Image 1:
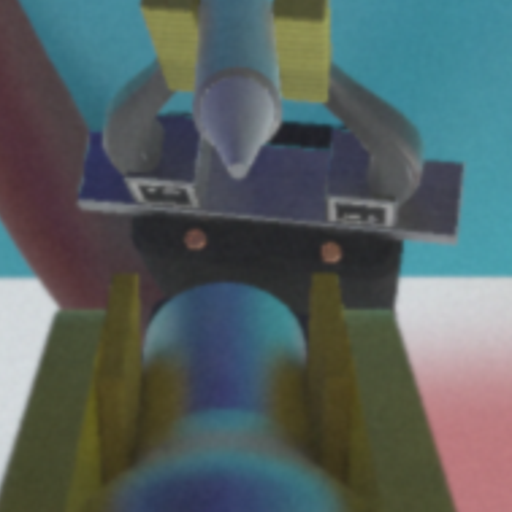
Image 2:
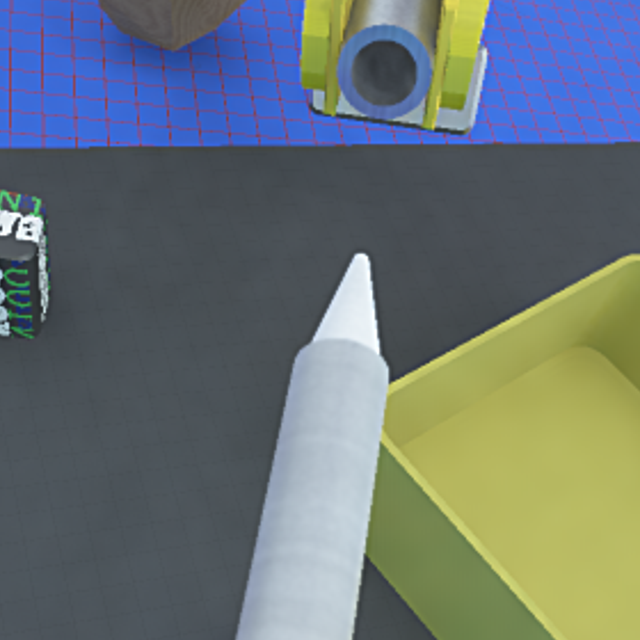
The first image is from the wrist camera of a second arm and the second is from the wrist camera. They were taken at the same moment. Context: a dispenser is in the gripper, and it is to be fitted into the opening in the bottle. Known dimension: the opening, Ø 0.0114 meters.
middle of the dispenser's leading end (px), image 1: (238, 171)
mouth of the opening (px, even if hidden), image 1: (224, 353)
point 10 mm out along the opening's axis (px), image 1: (224, 305)
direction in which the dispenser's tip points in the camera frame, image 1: [0.00, 0.53, -0.85]
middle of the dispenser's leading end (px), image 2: (361, 259)
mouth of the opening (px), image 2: (384, 74)
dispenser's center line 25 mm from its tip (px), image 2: (338, 389)
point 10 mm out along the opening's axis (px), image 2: (377, 109)
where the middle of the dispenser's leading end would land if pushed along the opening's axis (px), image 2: (393, 81)
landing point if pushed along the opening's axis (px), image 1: (242, 345)
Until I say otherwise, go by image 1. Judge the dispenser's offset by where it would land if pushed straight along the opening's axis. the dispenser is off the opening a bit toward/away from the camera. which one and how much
toward, 1.0 mm
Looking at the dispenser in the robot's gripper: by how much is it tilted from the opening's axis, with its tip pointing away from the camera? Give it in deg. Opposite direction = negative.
0.7
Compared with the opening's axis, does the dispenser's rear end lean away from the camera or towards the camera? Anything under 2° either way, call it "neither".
neither
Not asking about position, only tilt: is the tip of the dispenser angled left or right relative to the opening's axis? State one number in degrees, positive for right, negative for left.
-0.2
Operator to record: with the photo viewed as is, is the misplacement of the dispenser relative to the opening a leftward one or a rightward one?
Rightward
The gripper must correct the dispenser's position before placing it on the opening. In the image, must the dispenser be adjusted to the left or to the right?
To the left
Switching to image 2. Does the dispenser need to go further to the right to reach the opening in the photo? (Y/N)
N
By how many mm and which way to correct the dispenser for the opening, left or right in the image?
1.8 mm left
